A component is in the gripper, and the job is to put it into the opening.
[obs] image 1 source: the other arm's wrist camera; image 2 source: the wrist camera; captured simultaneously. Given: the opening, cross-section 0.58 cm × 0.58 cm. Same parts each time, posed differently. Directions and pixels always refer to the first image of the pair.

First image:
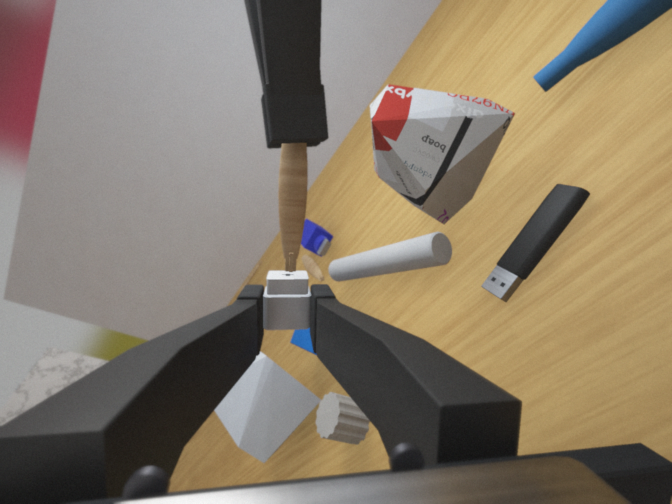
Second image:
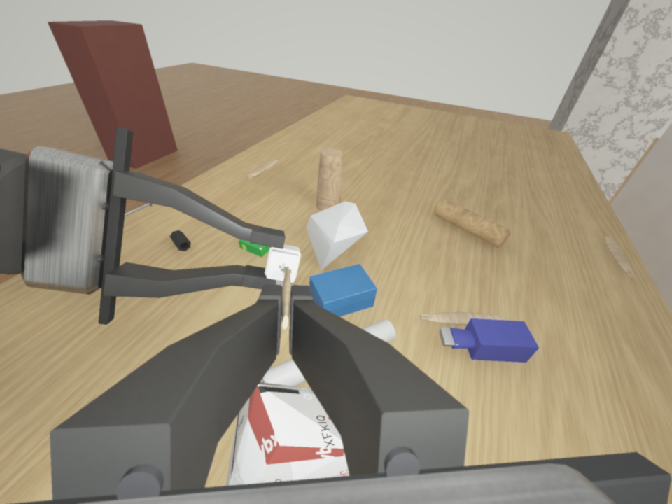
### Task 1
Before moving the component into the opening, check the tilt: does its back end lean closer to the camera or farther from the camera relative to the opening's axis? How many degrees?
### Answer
1 degree closer
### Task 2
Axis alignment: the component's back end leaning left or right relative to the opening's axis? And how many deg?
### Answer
1 degree right
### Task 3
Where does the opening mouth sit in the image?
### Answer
(287, 274)

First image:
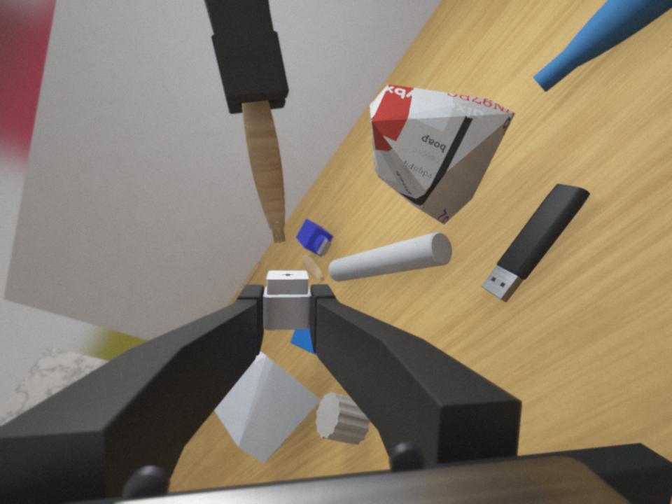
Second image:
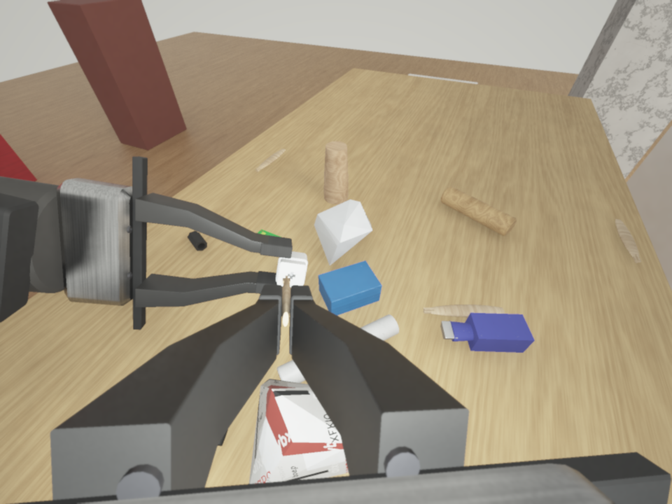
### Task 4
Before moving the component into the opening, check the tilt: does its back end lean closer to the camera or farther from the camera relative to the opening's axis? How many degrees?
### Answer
0 degrees
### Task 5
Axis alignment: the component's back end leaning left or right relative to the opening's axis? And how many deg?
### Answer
10 degrees left
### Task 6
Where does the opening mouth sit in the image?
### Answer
(287, 274)

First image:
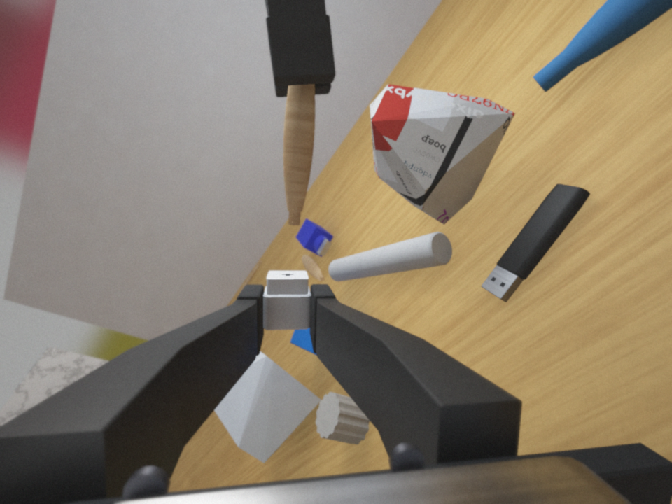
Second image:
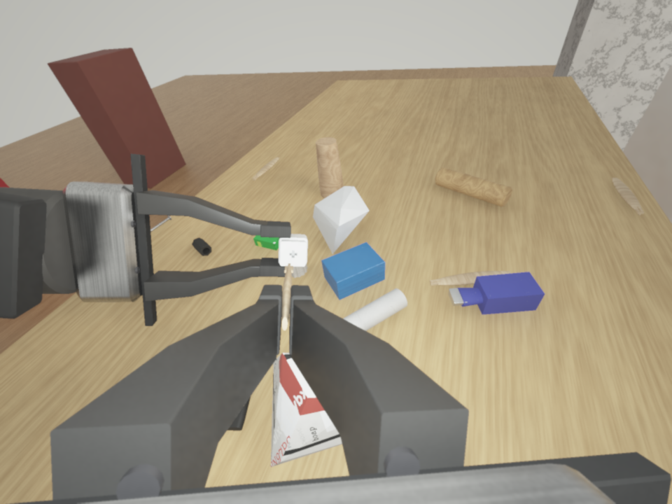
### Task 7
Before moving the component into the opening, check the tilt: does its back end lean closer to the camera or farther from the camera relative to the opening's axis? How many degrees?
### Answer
1 degree closer
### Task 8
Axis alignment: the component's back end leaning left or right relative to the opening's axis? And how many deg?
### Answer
2 degrees right
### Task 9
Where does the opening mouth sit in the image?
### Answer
(287, 274)

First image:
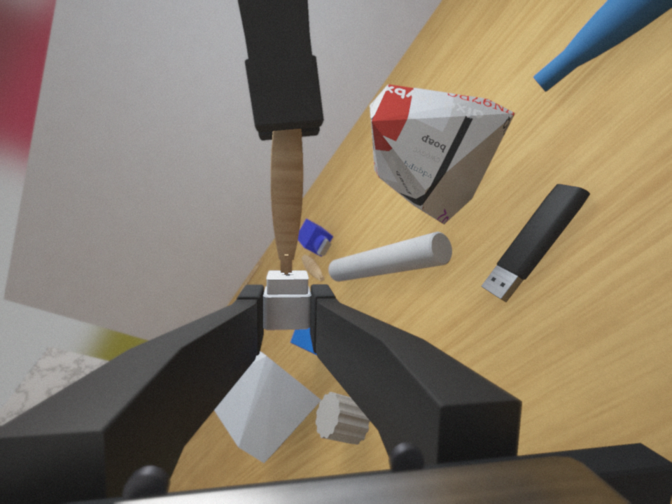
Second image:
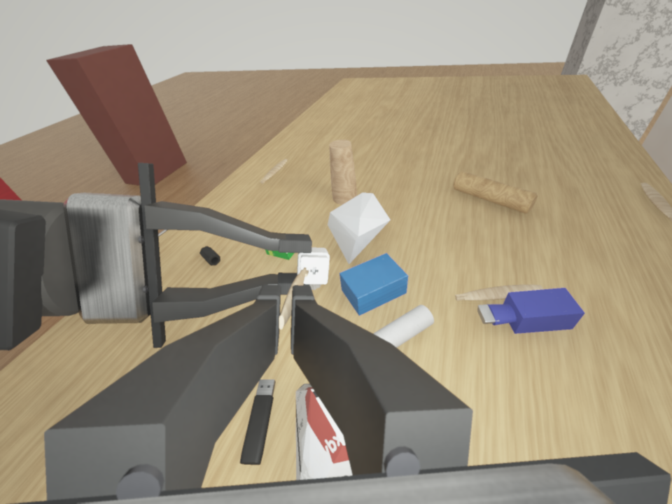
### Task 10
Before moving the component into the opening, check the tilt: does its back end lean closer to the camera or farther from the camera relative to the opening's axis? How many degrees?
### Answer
11 degrees closer
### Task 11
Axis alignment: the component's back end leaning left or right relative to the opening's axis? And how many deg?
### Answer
0 degrees
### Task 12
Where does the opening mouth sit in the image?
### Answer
(287, 274)
